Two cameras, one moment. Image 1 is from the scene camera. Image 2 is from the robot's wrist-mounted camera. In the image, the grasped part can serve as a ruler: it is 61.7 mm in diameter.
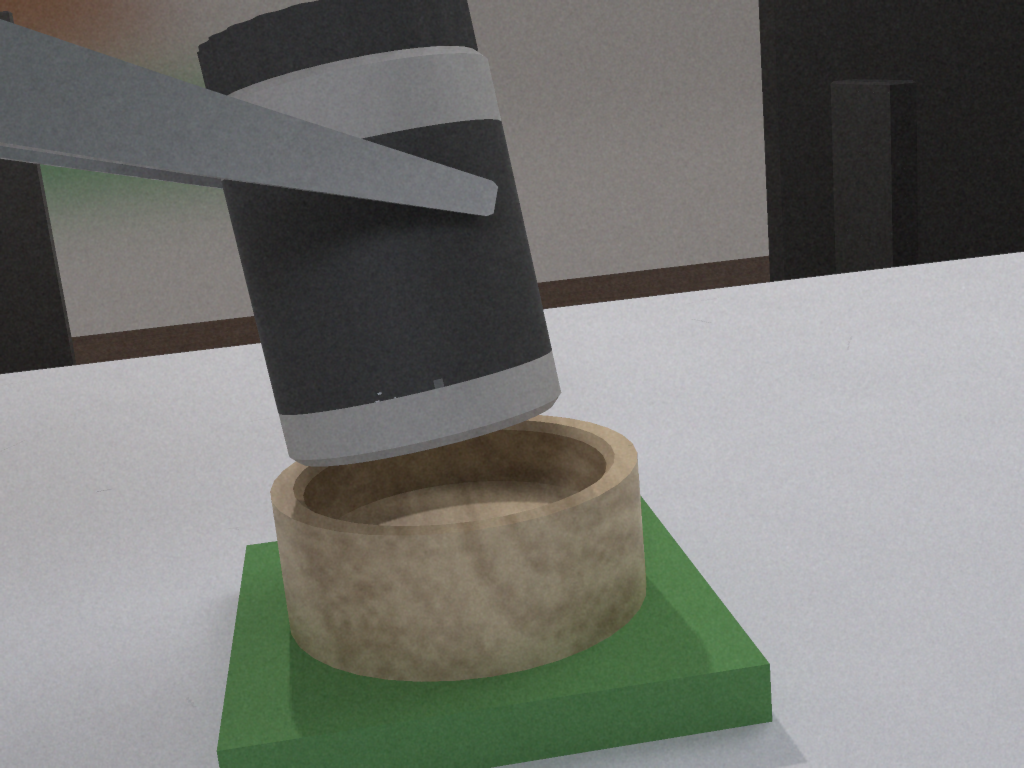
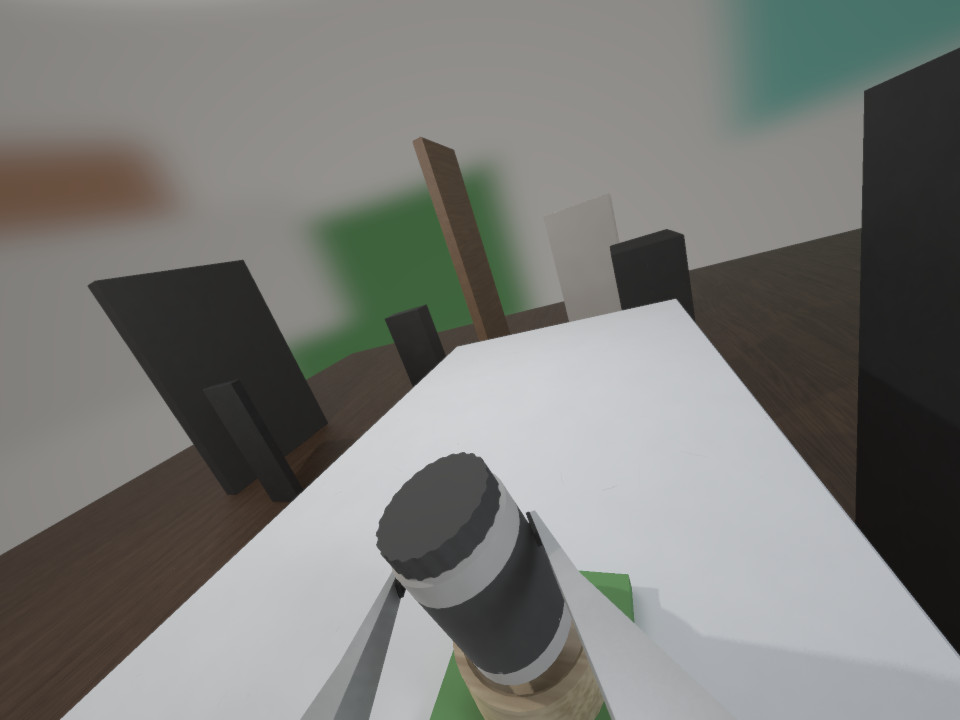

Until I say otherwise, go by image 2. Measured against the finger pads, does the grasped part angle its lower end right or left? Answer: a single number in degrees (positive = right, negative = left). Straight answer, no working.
+11
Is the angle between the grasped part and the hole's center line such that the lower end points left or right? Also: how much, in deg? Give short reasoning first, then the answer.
Lower end at (518, 613)
50 mm back along its center line: (474, 554)
If it were straight, that would be at (491, 544)
The difference has a component of 19.7 px left
At about 2.07 px/mm, that's 19.7 / 2.07 = 9.5 mm
Its top leans asin(9.5 / 50) = 11° that way, so its lower end points right
Answer: right, 11 degrees
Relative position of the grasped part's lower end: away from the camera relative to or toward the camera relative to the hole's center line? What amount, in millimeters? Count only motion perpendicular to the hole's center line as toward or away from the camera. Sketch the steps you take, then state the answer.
Image 2: lower end at (518, 613), hole at (521, 615)
Image 1: lower end at (427, 430), hole at (454, 466)
Let g be the gap along the axis, d the offset away from image 2's camera, and s the offset to the right in image 2
s ≈ -1.2 mm
In image 2 it looks 1.4 mm out along the axis: 0.59 g + 0.81 d = 1.4
In image 1 it looks 8.6 mm out along the axis: 0.95 g + 0.2 d - 0.24 s = 8.6
Solving: g = 9.9 mm, d = -5.5 mm
Answer: toward, 5.5 mm
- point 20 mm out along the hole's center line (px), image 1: (445, 381)
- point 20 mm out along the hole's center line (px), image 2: (512, 590)
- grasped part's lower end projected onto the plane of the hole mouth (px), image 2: (523, 626)
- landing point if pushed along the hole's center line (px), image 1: (432, 472)
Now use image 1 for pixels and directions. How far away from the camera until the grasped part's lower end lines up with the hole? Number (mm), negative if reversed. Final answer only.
+2.6
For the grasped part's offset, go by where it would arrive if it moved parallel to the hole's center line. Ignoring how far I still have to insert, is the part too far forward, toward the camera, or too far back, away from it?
It's too far forward.
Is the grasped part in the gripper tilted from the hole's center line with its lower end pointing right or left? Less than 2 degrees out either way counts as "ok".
right
